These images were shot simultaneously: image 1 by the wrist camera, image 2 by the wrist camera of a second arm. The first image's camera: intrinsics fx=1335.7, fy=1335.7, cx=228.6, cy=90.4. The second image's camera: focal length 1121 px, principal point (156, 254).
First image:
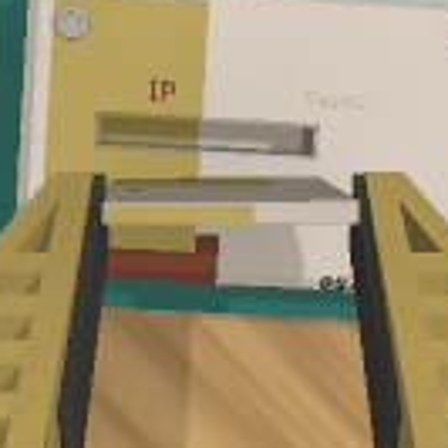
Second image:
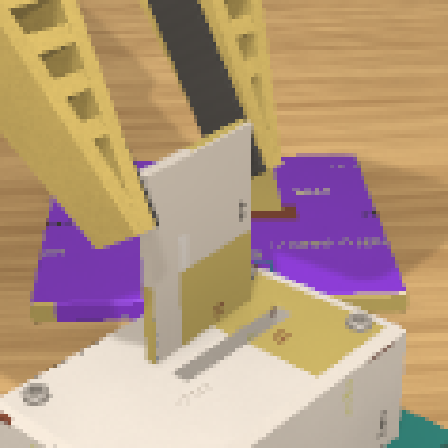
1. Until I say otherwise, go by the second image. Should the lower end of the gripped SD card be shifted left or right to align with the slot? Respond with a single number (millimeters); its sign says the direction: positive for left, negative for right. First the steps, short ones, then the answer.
Leading end at (200, 329), slot at (234, 339)
Gap along the axis ≈ 0.2 mm
Pushed straight in, it lands at (200, 330)
Its miss has a component of 33.6 px left
Scale that way ≈ 6.26 px/mm
Offset = 33.6 / 6.26 = 5.4 mm
So: -5.4

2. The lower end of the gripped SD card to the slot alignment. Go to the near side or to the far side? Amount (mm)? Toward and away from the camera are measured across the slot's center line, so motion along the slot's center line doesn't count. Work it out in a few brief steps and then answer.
Leading end at (200, 329), slot at (234, 339)
Gap along the axis ≈ 0.2 mm
Pushed straight in, it lands at (200, 330)
Its miss has a component of 9.4 px to the far side
Scale that way ≈ 3.46 px/mm
Offset = 9.4 / 3.46 = 2.7 mm
So: near side, 2.7 mm

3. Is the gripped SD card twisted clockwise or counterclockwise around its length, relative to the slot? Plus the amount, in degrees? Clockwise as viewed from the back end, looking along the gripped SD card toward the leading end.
counterclockwise, 3°
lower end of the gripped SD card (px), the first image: (217, 186)
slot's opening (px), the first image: (206, 136)
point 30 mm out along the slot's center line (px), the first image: (218, 148)
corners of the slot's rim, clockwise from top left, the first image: (99, 115), (314, 127), (313, 156), (97, 144)
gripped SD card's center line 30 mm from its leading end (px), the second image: (197, 157)
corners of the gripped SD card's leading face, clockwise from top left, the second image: (146, 361), (240, 296), (250, 300), (156, 365)
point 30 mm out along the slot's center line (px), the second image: (233, 165)
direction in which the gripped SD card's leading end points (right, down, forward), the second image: [0.04, 0.87, 0.48]
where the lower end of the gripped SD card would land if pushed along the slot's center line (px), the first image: (217, 186)
